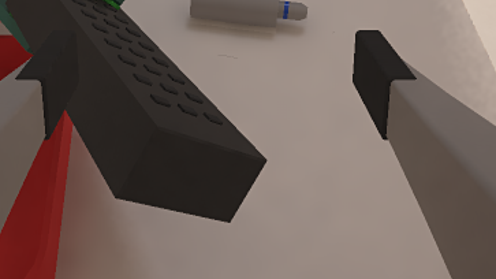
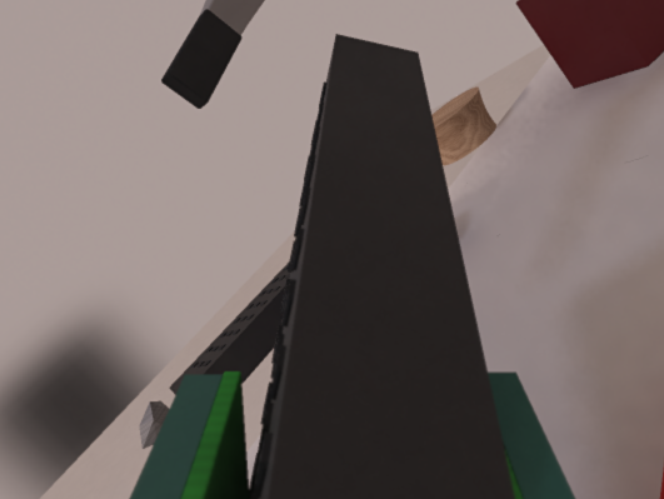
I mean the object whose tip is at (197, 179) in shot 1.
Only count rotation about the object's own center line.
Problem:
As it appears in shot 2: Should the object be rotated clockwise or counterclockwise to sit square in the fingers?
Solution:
Counterclockwise
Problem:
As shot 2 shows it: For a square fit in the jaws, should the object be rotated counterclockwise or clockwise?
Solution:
Counterclockwise
